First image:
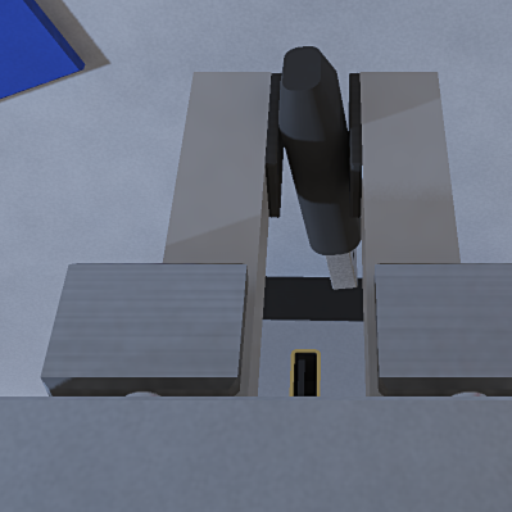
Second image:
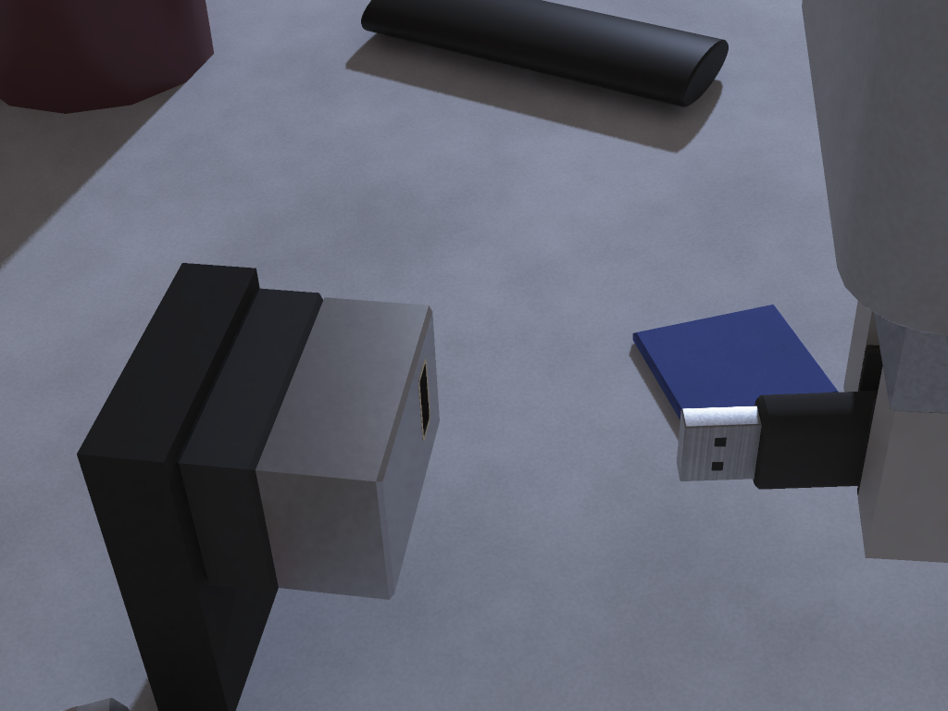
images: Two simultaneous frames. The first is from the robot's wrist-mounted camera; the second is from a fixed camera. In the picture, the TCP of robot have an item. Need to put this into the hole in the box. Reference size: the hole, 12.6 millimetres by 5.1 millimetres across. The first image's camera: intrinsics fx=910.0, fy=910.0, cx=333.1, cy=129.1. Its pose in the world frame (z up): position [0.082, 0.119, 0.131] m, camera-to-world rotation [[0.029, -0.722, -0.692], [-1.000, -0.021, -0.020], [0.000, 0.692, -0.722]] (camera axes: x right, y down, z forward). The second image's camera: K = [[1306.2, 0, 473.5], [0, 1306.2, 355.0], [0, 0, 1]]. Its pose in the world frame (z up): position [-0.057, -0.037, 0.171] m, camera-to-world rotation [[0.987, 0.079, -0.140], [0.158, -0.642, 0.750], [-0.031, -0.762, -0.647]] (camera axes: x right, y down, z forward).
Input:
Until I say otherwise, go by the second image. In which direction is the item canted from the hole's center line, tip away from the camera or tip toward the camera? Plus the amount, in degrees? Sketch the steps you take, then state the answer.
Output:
If it were straight, the item would be seen about 91° from end-on
It's seen about 98° from end-on
Its rear end leans 98 - 91 = 7° away from the camera, so its tip points toward the camera
Answer: Toward, 7°
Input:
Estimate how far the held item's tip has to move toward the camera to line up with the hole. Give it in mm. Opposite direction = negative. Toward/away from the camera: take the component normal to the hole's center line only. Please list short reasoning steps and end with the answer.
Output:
The second image: tip at (680, 445), hole at (424, 400)
The first image: tip at (344, 262), hole at (305, 377)
Let g be the gap along the axis, d the offset away from the second image's camera, and s the offset downward in the second image
s ≈ 3.7 mm
In the second image it looks 40.8 mm out along the axis: 0.98 g + 0.17 d = 40.8
In the first image it looks 7.0 mm across the axis (right is positive): -0.72 d + 0.69 s = 7.0
Solving: g = 42.7 mm, d = -6.2 mm
Answer: -6.2
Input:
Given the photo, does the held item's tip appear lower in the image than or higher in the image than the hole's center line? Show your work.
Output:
Tip at (680, 445), hole at (424, 400)
Gap along the axis ≈ 42.5 mm
Pushed straight in, it lands at (415, 422)
Its miss has a component of 22.6 px down in the image
Scale that way ≈ 6.08 px/mm
Offset = 22.6 / 6.08 = 3.7 mm
Answer: Lower
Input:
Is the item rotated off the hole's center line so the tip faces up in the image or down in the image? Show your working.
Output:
Tip at (680, 445)
20 mm back along its center line: (807, 441)
If it were straight, that would be at (810, 457)
The difference has a component of 15.7 px up in the image
At about 6.4 px/mm, that's 15.7 / 6.4 = 2.5 mm
Its rear end leans asin(2.5 / 20) = 7° that way, so its tip points down in the image
Answer: Down
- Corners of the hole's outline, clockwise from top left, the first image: (294, 352), (317, 352), (316, 403), (292, 403)
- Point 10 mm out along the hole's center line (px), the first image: (305, 351)
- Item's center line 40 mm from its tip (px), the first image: (310, 104)
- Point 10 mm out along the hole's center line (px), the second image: (483, 405)
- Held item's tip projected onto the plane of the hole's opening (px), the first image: (337, 384)
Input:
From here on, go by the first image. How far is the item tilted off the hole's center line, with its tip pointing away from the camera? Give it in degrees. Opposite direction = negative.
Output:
+1
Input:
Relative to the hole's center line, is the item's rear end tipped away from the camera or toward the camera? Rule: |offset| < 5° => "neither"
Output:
neither
